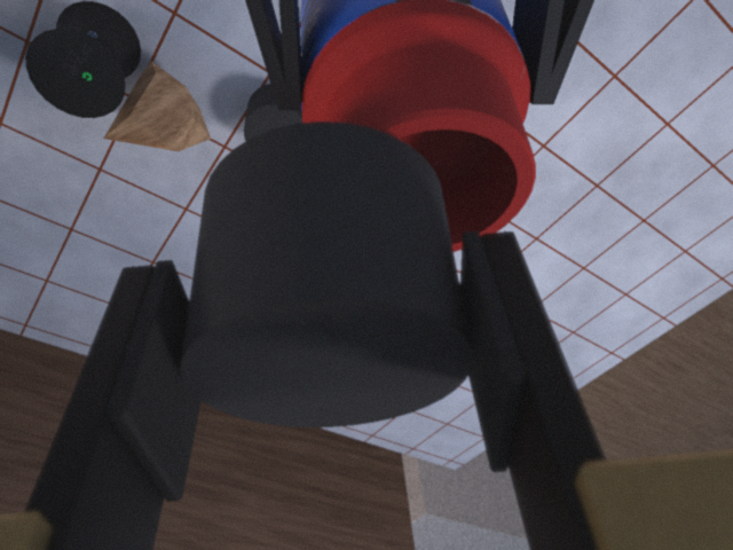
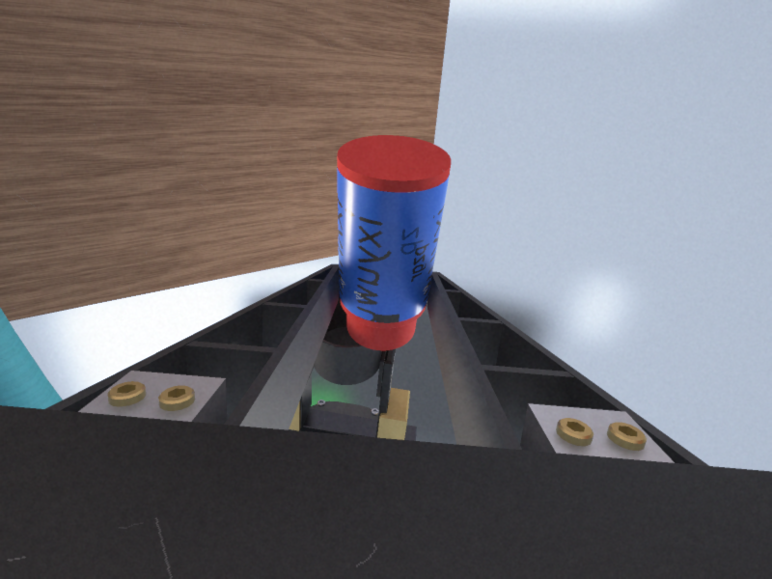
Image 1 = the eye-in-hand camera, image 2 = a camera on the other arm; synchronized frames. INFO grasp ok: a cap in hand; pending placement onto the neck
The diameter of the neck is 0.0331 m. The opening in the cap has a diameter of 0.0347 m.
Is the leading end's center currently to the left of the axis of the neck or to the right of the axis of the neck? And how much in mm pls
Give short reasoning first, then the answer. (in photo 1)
Leading end at [325, 213], neck at [430, 197]
Gap along the axis ≈ 0.3 mm
Pushed straight on, it lands at [325, 212]
Its miss has a component of 106.0 px left
Scale that way ≈ 6.33 px/mm
Offset = 106.0 / 6.33 = 16.7 mm
Answer: Left, 16.7 mm
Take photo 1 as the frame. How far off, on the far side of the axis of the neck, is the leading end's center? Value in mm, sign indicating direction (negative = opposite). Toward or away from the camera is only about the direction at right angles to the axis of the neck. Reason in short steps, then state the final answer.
Photo 1: leading end at [325, 213], neck at [430, 197]
Photo 2: leading end at [347, 318], neck at [381, 325]
Let g be the gap along the axis, d the offset away from photo 1's camera, and s the offset to the right in photo 1
s ≈ -16.8 mm
In photo 1 it looks -0.7 mm out along the axis: 0.75 g + 0.66 d + 0.08 s = -0.7
In photo 2 it looks -1.8 mm out along the axis: 0.7 g - 0.71 d + 0.08 s = -1.8
Solving: g = 0.2 mm, d = 0.8 mm
Answer: 0.8
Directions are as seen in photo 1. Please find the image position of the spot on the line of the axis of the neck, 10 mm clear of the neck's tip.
[439, 247]
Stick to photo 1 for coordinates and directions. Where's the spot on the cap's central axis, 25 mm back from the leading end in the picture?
[329, 355]
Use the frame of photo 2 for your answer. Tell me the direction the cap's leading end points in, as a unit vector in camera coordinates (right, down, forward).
[0.06, -0.77, -0.64]
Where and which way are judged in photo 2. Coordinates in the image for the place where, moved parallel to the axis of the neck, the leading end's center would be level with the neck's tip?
[347, 318]
